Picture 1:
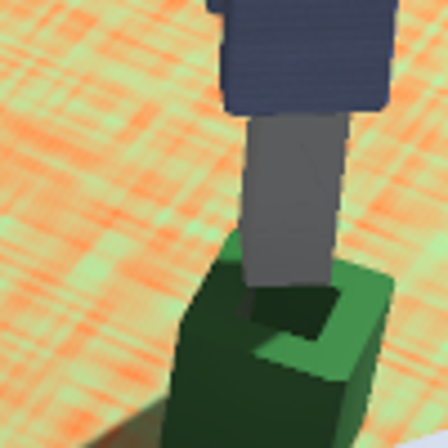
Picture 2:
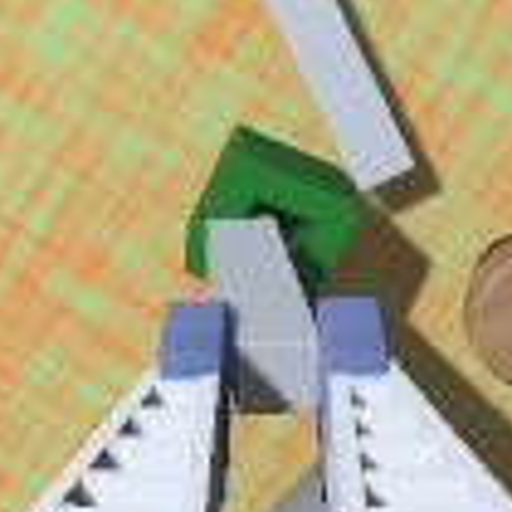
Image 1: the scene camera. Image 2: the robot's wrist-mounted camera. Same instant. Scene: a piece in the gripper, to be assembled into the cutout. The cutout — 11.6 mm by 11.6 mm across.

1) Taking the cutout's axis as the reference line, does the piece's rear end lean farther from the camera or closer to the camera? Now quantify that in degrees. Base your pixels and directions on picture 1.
closer, 6°

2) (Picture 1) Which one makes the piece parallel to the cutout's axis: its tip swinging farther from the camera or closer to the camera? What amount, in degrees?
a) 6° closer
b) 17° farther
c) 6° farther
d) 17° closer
a

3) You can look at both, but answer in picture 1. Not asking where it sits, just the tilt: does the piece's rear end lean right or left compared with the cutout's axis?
left

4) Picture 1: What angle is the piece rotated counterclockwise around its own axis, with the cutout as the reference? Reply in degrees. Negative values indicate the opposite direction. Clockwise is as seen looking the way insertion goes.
25

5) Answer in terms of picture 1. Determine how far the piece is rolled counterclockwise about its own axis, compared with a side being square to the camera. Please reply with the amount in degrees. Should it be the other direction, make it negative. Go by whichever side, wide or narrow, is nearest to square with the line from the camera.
10

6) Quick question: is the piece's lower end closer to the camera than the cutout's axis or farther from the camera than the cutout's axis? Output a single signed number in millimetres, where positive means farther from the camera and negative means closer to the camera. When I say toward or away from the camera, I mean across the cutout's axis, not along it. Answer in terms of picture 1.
5.1

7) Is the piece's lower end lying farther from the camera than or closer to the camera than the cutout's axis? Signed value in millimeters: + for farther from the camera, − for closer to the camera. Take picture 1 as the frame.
5.1
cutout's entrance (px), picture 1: (288, 302)
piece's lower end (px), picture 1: (283, 256)
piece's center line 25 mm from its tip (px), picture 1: (297, 123)
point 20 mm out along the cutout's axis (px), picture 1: (310, 189)
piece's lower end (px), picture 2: (240, 248)
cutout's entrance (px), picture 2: (271, 239)
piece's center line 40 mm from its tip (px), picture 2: (270, 350)
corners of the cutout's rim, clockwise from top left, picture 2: (255, 196), (316, 223), (287, 281), (226, 255)
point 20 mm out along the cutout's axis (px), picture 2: (276, 275)
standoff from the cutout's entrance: 3.5 mm
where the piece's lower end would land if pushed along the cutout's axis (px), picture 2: (240, 242)
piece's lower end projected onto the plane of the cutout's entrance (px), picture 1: (279, 275)

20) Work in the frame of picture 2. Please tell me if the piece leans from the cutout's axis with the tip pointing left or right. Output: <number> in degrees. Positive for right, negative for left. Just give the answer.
-5

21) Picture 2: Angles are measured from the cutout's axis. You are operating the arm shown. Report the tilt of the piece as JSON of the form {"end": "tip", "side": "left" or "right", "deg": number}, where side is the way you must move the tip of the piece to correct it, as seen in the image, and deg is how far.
{"end": "tip", "side": "right", "deg": 5}
